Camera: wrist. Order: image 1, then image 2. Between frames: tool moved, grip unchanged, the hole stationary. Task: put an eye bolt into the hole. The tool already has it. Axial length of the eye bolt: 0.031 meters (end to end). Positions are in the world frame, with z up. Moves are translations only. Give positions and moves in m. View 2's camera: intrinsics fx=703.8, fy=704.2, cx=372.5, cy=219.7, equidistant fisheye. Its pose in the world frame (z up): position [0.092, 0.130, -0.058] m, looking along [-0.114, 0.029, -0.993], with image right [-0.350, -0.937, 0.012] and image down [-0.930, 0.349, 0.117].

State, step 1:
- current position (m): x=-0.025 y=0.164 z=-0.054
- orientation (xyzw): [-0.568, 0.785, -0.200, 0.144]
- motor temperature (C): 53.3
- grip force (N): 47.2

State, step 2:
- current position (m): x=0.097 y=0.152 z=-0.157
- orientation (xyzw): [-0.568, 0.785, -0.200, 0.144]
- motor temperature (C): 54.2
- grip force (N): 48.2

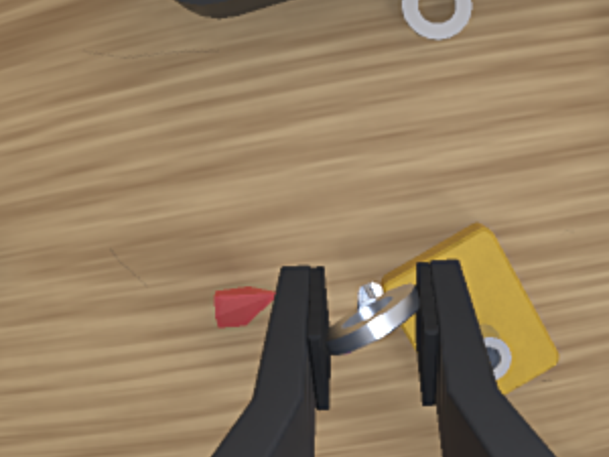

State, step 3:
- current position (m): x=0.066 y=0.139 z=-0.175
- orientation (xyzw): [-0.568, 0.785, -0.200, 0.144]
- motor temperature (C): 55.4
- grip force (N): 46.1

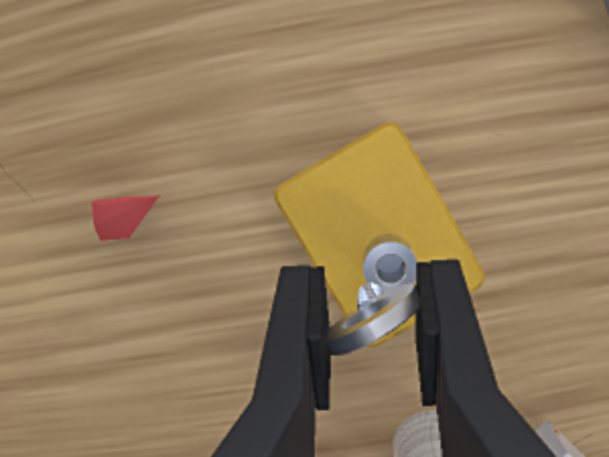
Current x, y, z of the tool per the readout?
x=0.066 y=0.139 z=-0.175

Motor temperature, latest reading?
55.4 C

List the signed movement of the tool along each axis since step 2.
x=-0.031 y=-0.013 z=-0.018

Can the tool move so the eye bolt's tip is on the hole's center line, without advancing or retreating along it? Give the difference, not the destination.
x=0.003 y=-0.005 z=0.000
